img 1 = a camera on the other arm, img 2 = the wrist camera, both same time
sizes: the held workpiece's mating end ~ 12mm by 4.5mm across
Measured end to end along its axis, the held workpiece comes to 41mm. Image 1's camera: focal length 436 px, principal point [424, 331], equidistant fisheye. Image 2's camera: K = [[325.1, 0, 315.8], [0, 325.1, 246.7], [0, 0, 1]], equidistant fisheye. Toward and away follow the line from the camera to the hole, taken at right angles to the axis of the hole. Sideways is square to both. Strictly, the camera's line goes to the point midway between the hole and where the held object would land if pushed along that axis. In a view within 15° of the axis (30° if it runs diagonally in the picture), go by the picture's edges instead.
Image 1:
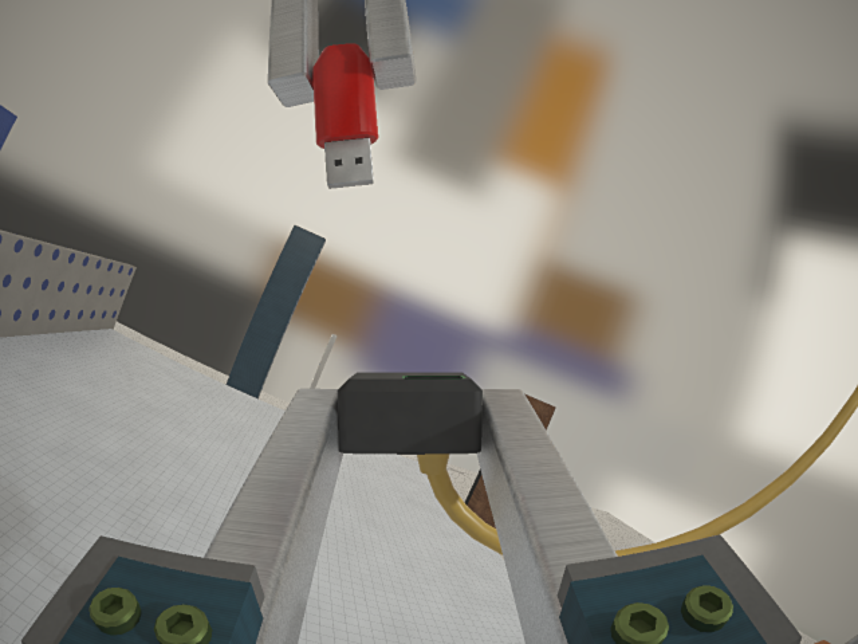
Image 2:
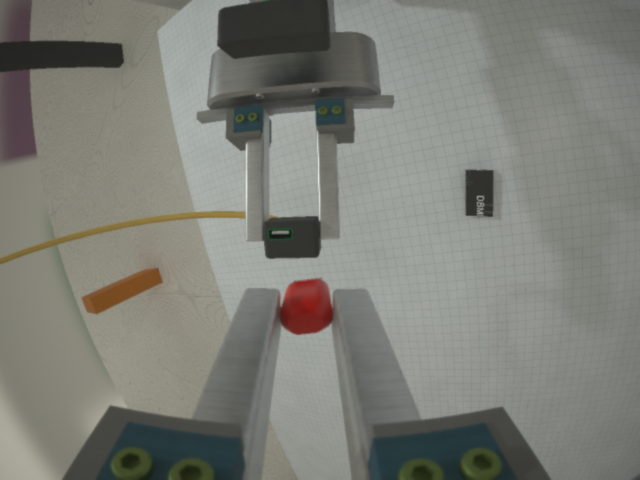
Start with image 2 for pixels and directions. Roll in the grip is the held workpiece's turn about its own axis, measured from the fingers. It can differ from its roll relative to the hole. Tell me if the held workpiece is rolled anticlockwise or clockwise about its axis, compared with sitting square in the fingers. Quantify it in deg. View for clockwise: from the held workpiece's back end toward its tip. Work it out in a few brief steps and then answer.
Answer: Across its tip, its midline runs from [293, 285] to [322, 282]
Square in the fingers, that would run from [293, 283] to [322, 284]
So it's rolled about 8° anticlockwise
=> 8° anticlockwise

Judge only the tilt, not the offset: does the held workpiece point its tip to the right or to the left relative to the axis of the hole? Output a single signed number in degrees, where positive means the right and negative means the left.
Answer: -2

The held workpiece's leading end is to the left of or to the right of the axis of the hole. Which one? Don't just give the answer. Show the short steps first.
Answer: Tip at [308, 284], hole at [280, 234]
Gap along the axis ≈ 48.2 mm
Pushed straight in, it lands at [318, 251]
Its miss has a component of 42.0 px to the right
Scale that way ≈ 1.81 px/mm
Offset = 42.0 / 1.81 = 23.2 mm
=> Right

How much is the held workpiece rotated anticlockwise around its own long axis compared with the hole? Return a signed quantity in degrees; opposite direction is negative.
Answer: +4

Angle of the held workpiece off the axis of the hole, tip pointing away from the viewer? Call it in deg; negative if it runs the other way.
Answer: +8

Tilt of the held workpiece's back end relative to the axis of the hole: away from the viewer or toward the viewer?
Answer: Toward
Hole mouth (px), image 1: [433, 377]
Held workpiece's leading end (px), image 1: [350, 184]
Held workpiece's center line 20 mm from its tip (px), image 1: [345, 115]
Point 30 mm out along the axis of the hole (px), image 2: [267, 249]
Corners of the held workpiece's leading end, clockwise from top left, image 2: [293, 280], [322, 277], [323, 287], [294, 290]
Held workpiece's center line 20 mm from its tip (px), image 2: [307, 300]
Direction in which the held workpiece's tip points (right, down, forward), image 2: [-0.01, -0.17, 0.99]
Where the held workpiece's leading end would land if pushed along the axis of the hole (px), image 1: [347, 372]

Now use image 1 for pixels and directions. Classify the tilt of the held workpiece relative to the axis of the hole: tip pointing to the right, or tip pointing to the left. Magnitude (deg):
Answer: 6° right

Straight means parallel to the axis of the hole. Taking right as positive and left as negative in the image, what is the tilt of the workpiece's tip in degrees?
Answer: 6°
